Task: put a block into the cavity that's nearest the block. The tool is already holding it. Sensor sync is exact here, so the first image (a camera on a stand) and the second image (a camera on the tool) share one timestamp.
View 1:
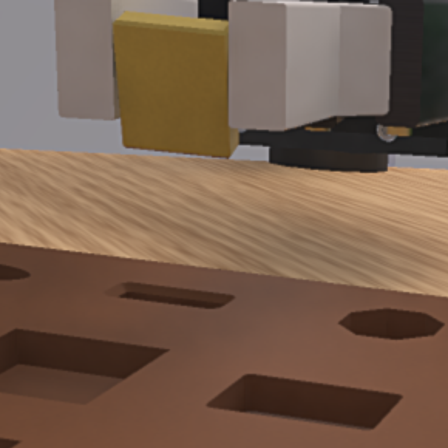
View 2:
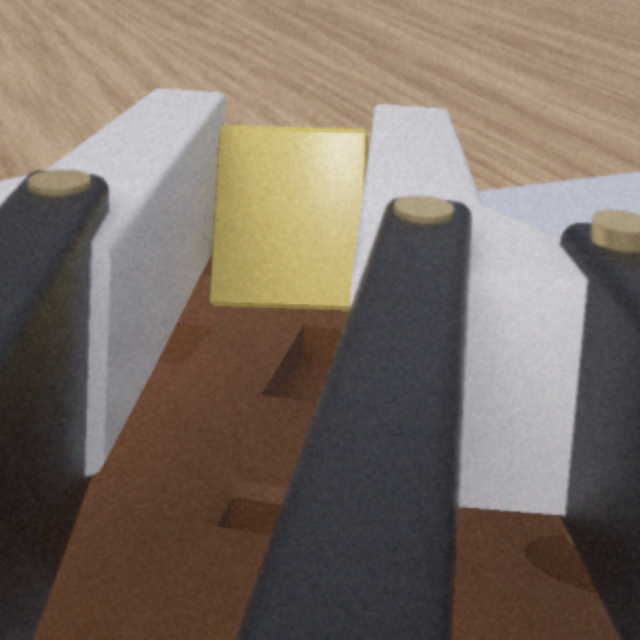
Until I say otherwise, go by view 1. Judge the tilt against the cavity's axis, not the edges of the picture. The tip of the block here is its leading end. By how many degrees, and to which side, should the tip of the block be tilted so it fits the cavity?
2° to the left
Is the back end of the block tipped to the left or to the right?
left
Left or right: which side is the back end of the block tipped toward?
Left
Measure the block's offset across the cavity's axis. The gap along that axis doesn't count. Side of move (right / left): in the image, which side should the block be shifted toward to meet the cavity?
Left
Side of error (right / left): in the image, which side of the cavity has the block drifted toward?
Right
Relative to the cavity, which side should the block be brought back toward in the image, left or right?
Left
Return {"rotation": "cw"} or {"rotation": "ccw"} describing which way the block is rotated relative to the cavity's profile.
{"rotation": "ccw"}
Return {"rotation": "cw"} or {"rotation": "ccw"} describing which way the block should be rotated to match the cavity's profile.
{"rotation": "cw"}
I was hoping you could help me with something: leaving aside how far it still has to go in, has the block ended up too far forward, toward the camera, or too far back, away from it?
forward
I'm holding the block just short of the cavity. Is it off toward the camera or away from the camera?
It's off toward the camera.
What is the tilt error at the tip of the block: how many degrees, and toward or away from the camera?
13° away from the camera
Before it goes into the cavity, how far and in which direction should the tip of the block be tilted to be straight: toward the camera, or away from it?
13° toward the camera
